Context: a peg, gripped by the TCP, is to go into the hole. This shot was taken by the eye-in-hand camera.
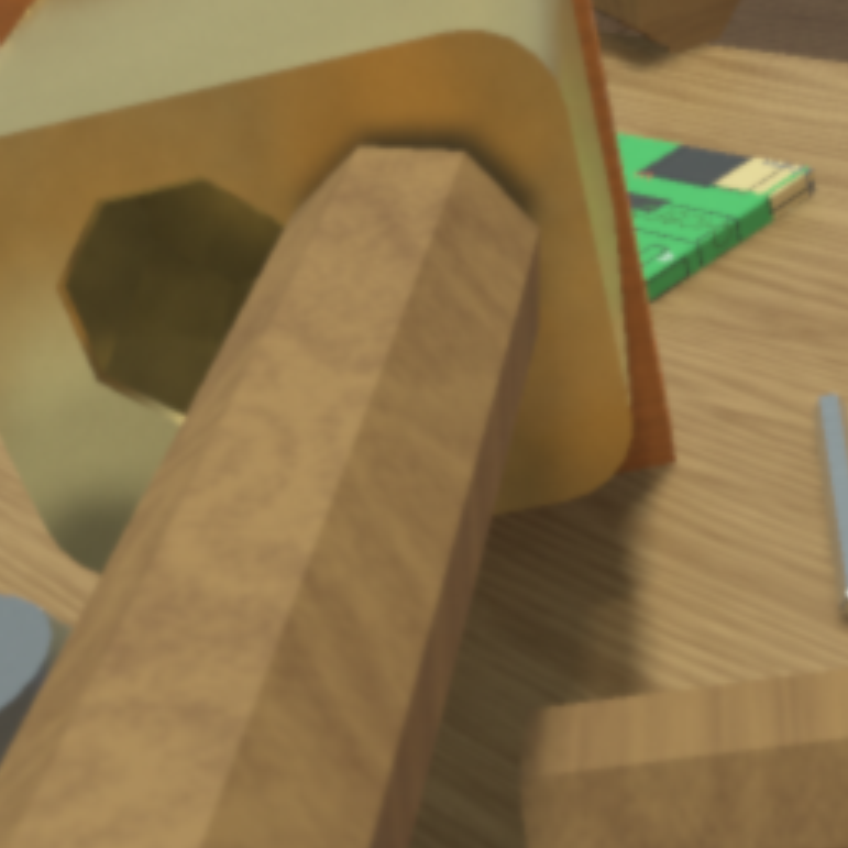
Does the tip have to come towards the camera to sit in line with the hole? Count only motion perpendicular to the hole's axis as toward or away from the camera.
No

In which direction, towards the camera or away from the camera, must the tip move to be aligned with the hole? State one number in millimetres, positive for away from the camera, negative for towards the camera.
16.2

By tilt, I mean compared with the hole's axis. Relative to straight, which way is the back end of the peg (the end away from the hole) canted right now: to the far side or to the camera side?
Far side

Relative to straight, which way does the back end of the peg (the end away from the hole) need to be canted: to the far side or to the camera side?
Camera side

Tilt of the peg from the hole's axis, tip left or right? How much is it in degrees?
Right, 6°

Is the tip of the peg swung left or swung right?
It's swung right.

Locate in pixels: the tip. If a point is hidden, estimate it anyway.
[417, 270]

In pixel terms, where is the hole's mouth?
[196, 310]

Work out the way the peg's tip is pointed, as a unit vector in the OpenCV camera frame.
[0.12, -0.67, 0.73]

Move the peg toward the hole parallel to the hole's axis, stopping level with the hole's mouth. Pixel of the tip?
[419, 260]

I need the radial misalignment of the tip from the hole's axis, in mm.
32.1 mm
